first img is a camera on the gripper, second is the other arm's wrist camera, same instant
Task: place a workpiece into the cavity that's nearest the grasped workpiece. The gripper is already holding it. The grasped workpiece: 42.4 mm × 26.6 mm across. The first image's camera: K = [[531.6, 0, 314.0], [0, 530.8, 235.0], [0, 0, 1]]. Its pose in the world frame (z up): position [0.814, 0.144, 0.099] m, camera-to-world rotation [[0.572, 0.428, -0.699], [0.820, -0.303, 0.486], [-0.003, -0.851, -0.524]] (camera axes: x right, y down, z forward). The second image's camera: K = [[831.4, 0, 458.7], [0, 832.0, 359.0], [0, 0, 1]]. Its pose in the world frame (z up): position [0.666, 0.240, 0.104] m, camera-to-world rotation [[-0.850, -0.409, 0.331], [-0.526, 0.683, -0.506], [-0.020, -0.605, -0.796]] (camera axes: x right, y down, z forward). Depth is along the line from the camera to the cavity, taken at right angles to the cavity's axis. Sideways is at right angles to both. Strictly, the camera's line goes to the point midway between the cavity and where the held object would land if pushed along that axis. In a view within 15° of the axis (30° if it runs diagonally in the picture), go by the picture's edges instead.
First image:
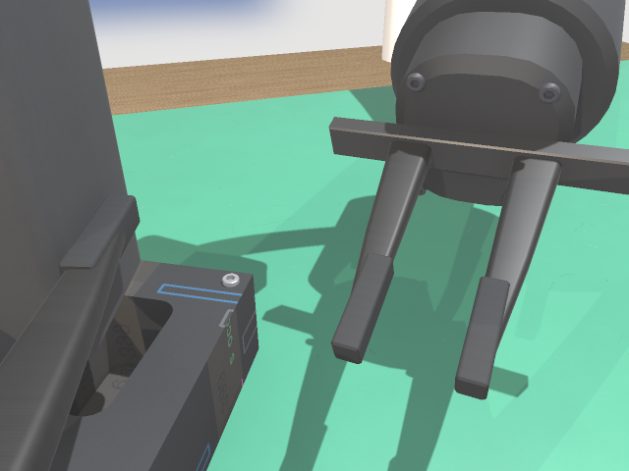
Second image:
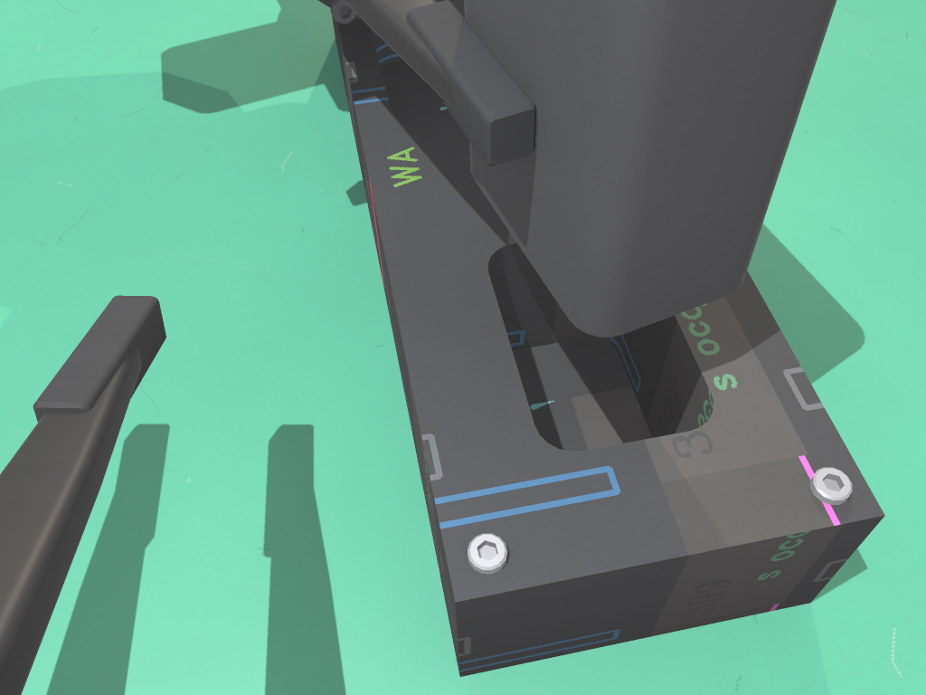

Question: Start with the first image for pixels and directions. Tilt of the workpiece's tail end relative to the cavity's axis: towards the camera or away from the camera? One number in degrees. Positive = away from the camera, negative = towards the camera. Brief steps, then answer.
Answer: If it were straight, the workpiece would be seen about 55° from end-on
It's seen about 54° from end-on
Its tail end leans 55 - 54 = 1° towards the camera, so its lower end points away from the camera
Answer: -1
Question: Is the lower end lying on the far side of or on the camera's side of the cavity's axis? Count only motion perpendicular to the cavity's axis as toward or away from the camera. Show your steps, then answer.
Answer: The first image: lower end at [66, 303], cavity at [97, 346]
The second image: lower end at [598, 220], cavity at [593, 329]
Let g be the gap along the axis, d the offset away from the first image's camera, and s the offset to the right in the first image
s ≈ -3.8 mm
In the first image it looks 12.1 mm out along the axis: 0.77 g + 0.64 d + 0.01 s = 12.1
In the second image it looks -1.9 mm across the axis (right is positive): 0.92 d - 0.4 s = -1.9
Solving: g = 18.9 mm, d = -3.7 mm
Answer: Camera's side
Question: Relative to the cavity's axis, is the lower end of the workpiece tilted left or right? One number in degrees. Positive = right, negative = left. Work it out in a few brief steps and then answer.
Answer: Lower end at [66, 303]
50 mm back along its center line: [4, 101]
If it were straight, that would be at [2, 99]
The difference has a component of 1.5 px right
At about 5.88 px/mm, that's 1.5 / 5.88 = 0.3 mm
Its tail end leans asin(0.3 / 50) = 0° that way
Answer: 0
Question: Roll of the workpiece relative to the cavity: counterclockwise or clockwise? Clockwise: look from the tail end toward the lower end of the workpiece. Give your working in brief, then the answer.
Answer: Across its lower end, its midline runs from [14, 302] to [118, 304]
Matched to the cavity, that would run from [20, 296] to [113, 311]
So it's rolled about 12° counterclockwise
Answer: Counterclockwise
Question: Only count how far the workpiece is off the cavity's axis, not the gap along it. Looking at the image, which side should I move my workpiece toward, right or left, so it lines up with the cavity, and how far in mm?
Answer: Right, 3.8 mm
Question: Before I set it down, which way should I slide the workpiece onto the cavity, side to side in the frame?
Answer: Right
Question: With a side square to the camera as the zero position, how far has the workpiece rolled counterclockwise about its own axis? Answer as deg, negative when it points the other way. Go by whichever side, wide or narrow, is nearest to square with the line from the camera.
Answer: -31
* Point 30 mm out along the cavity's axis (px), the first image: [69, 253]
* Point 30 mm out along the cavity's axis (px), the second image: [617, 187]
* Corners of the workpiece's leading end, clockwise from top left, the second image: [467, 165], [605, 122], [749, 285], [589, 344]
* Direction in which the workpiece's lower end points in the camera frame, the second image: [0.04, 0.61, 0.79]
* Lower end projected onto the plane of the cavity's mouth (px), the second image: [585, 304]
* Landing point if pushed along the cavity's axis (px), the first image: [84, 360]
